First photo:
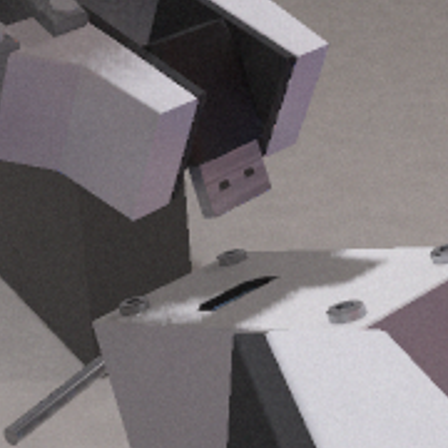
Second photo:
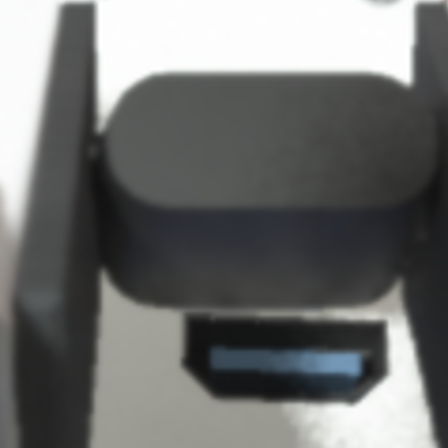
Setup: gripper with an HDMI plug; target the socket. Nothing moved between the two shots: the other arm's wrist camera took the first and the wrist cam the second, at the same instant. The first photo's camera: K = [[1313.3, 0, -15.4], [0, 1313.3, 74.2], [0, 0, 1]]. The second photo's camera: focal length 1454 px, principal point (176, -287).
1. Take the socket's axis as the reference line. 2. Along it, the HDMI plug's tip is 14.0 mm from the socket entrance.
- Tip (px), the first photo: (234, 204)
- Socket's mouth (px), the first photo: (234, 293)
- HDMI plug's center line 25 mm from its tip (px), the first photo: (188, 57)
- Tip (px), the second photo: (245, 278)
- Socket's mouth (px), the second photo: (285, 359)
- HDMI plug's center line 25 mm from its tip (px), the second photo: (267, 161)
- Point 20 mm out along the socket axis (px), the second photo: (301, 294)
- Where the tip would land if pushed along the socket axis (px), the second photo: (239, 324)
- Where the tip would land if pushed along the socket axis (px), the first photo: (258, 286)
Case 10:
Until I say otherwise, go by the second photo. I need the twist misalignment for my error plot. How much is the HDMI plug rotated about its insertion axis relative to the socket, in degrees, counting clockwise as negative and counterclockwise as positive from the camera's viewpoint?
2°
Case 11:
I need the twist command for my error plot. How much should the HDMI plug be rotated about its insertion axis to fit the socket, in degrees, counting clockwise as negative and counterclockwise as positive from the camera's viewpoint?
-2°
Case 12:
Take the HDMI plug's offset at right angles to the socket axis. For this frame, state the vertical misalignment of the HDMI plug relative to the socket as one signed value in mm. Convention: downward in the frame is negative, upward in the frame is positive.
+2.4 mm
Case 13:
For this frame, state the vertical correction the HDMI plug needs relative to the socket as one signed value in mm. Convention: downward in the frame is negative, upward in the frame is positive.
-2.4 mm
